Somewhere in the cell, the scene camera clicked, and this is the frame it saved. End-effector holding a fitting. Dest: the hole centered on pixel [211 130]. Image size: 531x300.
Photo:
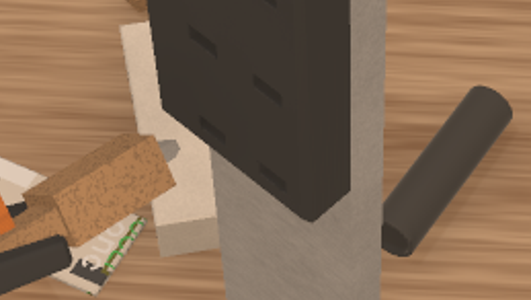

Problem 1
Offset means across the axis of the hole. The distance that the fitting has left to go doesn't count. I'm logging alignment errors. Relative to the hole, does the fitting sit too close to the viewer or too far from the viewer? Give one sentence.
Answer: It sits too far from the viewer.
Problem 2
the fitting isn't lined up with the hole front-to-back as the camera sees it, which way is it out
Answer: back, away from the camera
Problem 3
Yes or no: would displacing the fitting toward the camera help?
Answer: Yes
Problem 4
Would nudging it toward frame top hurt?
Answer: Yes
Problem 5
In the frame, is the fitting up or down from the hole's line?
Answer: It's up from the line in the frame.
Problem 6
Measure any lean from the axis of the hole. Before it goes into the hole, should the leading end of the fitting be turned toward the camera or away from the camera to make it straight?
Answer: toward
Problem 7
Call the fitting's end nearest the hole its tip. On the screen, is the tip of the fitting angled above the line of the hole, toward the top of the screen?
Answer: No
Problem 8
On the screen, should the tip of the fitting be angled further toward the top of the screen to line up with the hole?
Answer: Yes
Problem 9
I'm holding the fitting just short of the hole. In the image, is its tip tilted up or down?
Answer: Down
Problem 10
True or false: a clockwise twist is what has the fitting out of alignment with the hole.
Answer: False
